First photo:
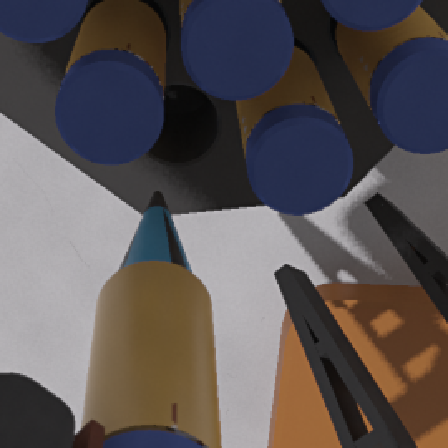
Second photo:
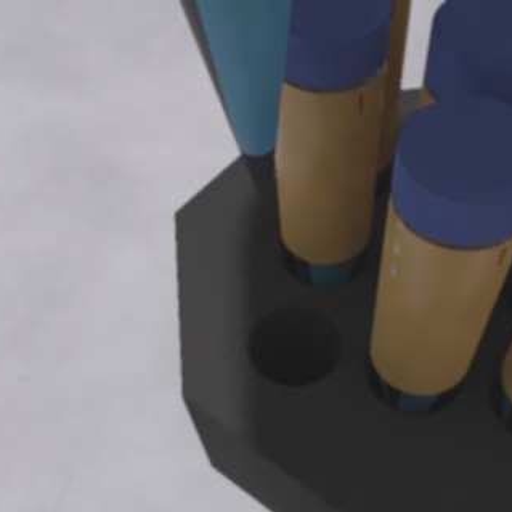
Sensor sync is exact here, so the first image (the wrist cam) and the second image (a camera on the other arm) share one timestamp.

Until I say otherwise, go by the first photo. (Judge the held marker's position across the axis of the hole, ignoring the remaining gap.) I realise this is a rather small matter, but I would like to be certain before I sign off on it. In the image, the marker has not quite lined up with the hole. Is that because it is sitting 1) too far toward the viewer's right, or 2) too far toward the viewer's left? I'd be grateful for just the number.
2
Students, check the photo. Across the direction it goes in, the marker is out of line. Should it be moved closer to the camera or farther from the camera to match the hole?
Closer
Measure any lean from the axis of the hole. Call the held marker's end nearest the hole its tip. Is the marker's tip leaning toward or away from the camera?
It's leaning toward the camera.
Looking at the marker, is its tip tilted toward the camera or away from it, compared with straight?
toward
